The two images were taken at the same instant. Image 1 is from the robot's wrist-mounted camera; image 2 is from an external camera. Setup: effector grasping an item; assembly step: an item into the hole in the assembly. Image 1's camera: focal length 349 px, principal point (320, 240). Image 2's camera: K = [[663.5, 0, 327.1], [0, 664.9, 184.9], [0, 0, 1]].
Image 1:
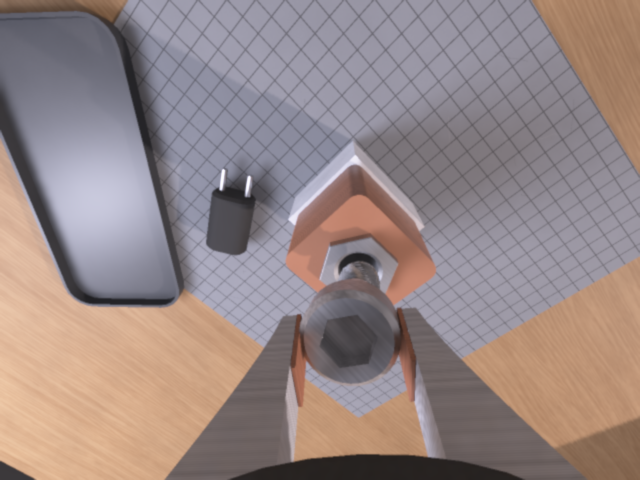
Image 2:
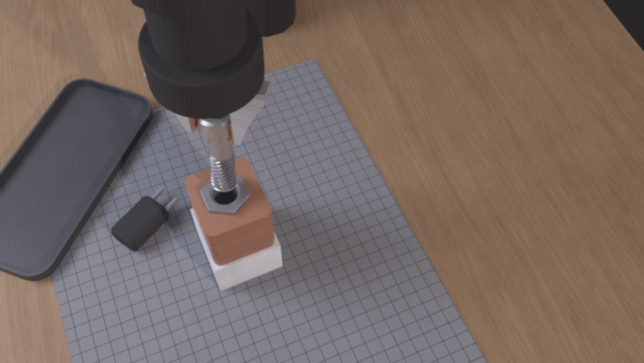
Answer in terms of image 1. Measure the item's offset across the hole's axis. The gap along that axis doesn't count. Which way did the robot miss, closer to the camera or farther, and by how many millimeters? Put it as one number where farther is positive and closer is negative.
-1.4 mm
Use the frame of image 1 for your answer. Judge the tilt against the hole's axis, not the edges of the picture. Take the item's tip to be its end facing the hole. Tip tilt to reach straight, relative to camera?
19° toward the camera.
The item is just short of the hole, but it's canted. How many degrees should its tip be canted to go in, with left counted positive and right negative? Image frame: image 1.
+4°
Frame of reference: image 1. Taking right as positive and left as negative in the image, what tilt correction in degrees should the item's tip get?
-4°
